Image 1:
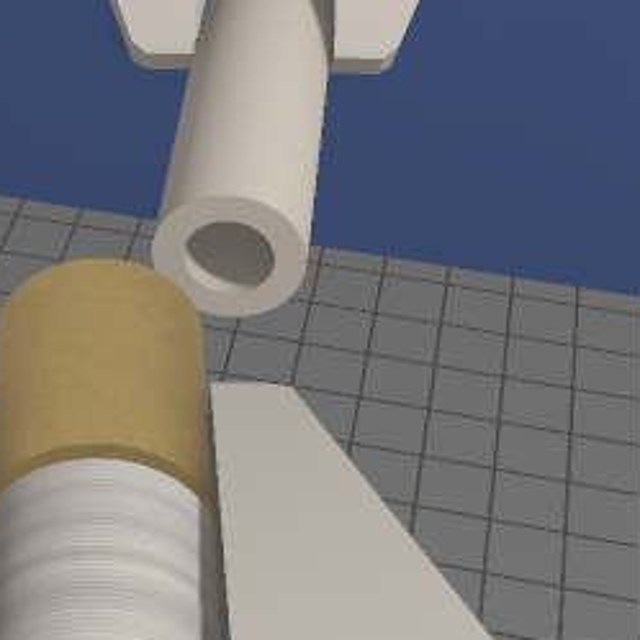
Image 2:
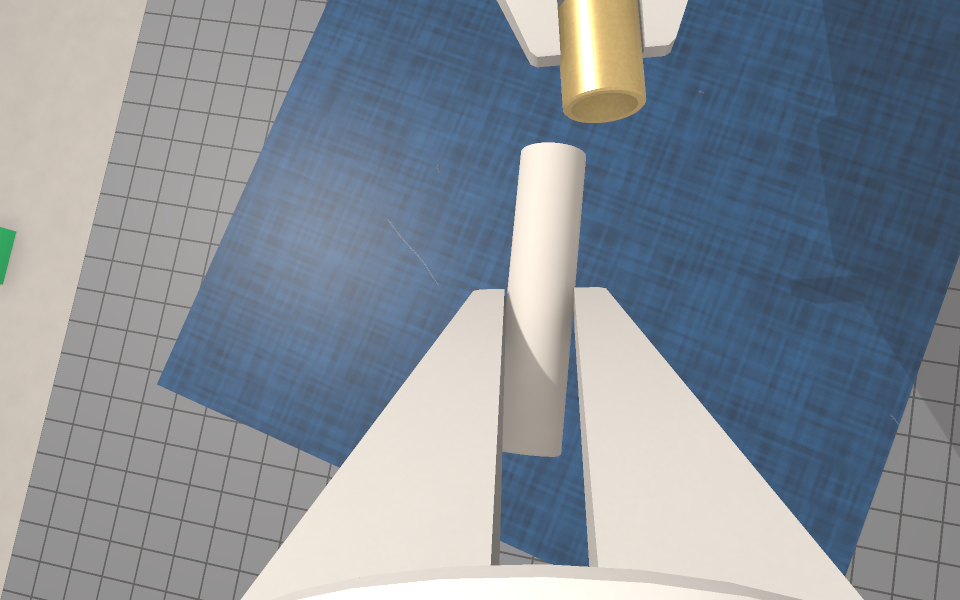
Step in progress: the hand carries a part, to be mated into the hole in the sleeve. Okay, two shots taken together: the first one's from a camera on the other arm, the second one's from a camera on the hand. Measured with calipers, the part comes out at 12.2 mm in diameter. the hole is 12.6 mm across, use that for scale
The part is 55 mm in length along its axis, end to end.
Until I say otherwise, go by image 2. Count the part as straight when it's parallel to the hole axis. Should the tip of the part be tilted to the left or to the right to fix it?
The tip should be tilted to the left.
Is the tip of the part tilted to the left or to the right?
The tip is tilted to the right.
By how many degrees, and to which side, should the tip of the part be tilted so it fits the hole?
9° to the left
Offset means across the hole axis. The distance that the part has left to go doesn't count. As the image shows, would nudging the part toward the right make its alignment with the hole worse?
No
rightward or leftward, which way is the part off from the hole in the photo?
leftward
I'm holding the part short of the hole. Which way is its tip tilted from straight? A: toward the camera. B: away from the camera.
B
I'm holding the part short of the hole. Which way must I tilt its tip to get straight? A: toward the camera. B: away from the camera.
A
